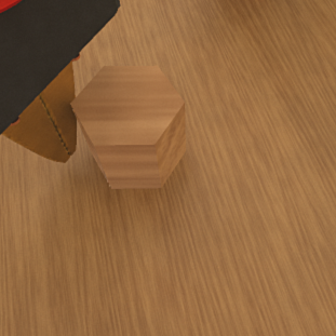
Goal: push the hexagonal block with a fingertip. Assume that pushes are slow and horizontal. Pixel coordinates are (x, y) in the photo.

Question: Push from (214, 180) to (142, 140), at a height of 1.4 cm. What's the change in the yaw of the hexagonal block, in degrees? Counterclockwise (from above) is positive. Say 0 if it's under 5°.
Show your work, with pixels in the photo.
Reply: In the photo, it goes mostly left.
The center of mass is at (133, 129). Projected to the push's height, it's at (135, 136).
The push's line passes through the center of mass.
Pushing left, through the center of mass, slides it with almost no turn.
Answer: 0
